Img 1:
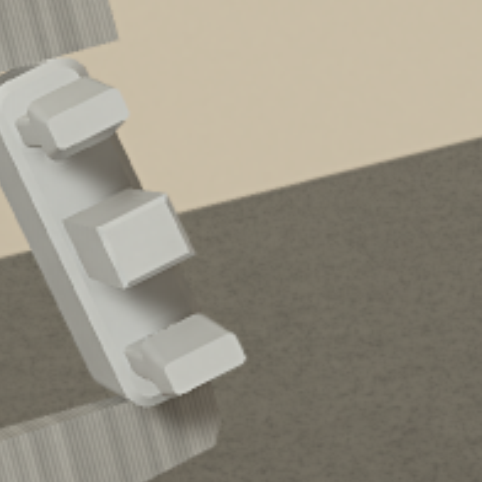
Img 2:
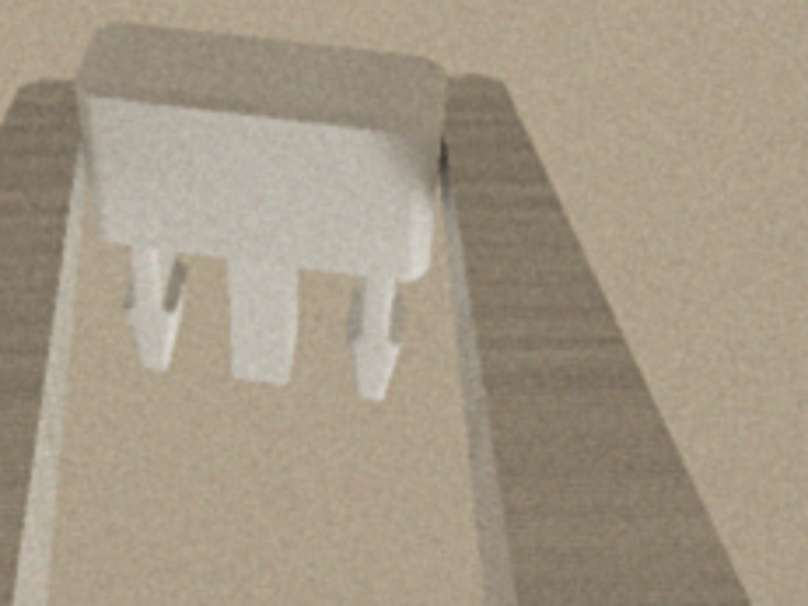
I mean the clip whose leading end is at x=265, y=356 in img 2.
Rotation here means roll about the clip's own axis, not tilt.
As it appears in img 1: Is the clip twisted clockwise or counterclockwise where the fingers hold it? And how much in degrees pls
Counterclockwise, 10°
